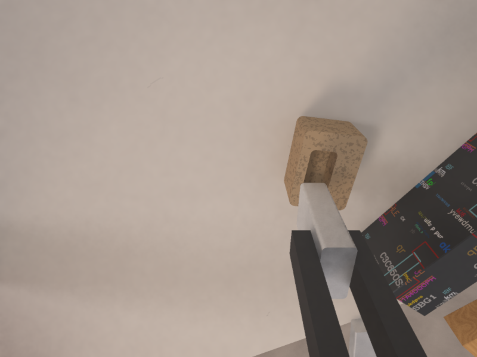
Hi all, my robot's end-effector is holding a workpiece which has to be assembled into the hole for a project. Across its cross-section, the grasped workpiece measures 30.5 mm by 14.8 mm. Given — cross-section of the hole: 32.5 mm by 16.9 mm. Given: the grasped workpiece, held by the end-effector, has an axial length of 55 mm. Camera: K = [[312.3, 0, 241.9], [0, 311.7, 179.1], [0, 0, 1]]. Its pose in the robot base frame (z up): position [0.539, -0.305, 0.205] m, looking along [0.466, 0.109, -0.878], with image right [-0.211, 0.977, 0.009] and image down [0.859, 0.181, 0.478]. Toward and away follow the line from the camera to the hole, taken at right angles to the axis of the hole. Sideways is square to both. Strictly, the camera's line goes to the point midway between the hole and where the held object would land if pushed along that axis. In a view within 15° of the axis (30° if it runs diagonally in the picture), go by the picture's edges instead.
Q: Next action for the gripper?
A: Twist the workpiece 7° clockwise, as seen from its rear end. Shift the workpiece 11.7 mm right and 4.8 mm toward the camera. Then guide it straight in.
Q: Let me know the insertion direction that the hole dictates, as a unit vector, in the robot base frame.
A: [0.00, 0.00, -1.00]
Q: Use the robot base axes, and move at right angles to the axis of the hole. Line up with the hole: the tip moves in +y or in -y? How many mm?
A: +y, 6.4 mm
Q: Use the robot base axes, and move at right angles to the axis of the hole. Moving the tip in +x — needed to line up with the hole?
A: no
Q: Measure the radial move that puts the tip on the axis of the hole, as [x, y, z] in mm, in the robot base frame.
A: [-10.9, 6.4, 0.0]
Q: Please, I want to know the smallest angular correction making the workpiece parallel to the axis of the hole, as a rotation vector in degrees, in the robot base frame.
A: [-1, 0, 0]
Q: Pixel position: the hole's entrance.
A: (318, 174)
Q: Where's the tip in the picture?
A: (310, 205)
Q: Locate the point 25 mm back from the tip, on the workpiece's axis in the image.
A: (320, 231)
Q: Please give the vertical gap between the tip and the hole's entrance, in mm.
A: 21.9 mm
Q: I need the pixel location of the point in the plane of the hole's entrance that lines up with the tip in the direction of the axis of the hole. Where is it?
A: (304, 187)
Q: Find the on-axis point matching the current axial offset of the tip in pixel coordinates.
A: (327, 191)
